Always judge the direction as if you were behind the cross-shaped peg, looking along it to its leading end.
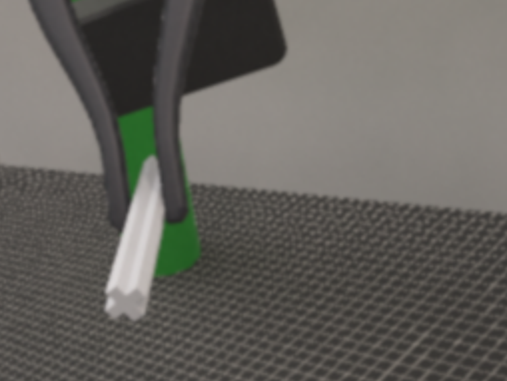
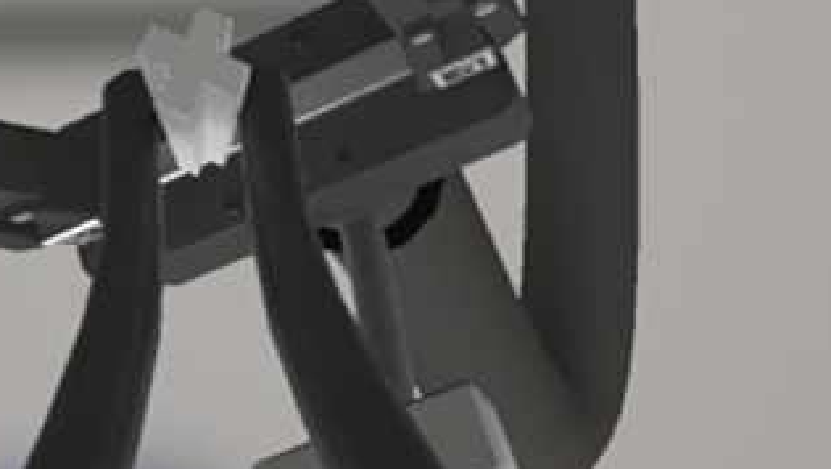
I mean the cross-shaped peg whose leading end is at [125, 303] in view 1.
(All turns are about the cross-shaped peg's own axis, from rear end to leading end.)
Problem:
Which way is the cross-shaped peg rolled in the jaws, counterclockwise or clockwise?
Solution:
clockwise

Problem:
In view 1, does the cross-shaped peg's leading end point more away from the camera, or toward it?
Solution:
toward

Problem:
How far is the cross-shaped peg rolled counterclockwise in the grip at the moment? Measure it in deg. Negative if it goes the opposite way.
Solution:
-29
